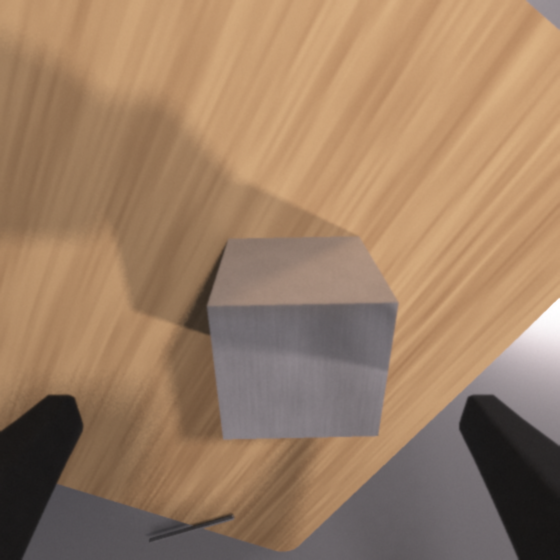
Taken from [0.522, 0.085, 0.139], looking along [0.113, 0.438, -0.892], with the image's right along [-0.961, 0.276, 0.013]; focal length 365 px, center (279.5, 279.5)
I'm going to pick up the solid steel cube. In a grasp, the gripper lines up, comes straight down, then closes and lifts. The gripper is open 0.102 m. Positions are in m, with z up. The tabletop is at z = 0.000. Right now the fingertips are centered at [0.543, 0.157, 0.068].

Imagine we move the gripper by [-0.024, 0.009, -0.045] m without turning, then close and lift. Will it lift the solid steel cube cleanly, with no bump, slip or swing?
Yes
